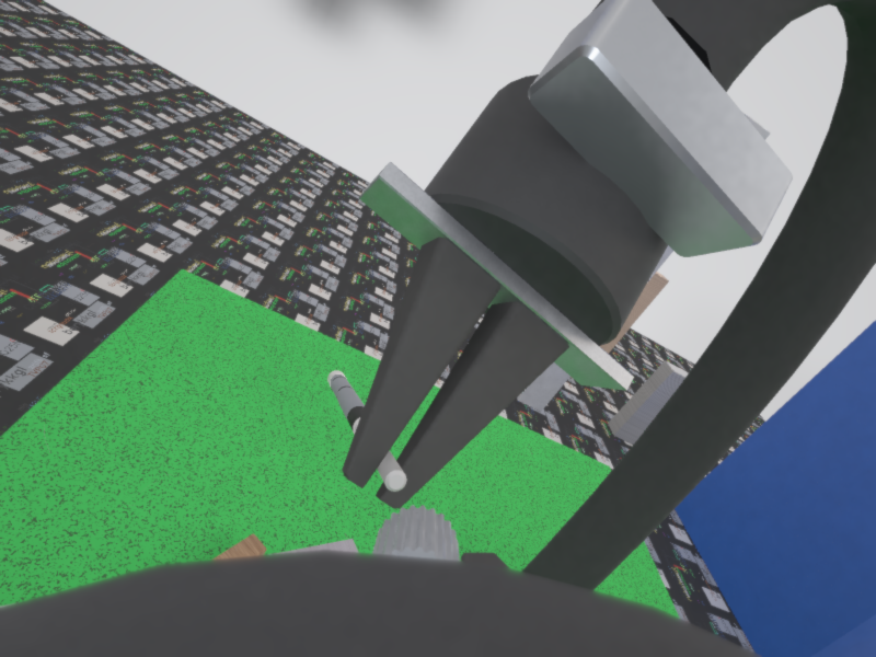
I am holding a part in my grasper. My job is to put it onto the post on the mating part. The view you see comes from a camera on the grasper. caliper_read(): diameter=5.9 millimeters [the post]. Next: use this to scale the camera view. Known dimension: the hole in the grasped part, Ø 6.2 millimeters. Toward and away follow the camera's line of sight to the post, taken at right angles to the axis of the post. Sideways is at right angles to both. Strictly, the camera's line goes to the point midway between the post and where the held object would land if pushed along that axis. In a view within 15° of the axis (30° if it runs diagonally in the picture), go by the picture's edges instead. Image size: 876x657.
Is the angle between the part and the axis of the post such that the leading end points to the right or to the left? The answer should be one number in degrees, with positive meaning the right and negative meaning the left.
13
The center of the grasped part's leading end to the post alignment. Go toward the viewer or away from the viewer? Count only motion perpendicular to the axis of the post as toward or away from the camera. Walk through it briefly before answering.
Leading end at [416, 545], post at [396, 482]
Gap along the axis ≈ 24.8 mm
Pushed straight on, it lands at [392, 499]
Its miss has a component of 13.0 px away from the viewer
Scale that way ≈ 3.46 px/mm
Offset = 13.0 / 3.46 = 3.8 mm
Answer: toward
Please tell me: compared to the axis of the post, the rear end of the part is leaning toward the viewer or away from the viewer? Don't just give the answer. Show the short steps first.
Leading end at [416, 545]
10 mm back along its center line: [415, 567]
If it were straight, that would be at [429, 570]
The difference has a component of 9.2 px toward the viewer
At about 4.4 px/mm, that's 9.2 / 4.4 = 2.1 mm
Its rear end leans asin(2.1 / 10) = 12° that way, so its leading end points away from the viewer
Answer: toward
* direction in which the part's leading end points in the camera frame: [0.01, -0.01, 1.00]
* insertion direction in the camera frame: [-0.29, -0.09, 0.95]
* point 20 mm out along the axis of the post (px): [416, 515]
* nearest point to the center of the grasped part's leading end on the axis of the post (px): [421, 524]
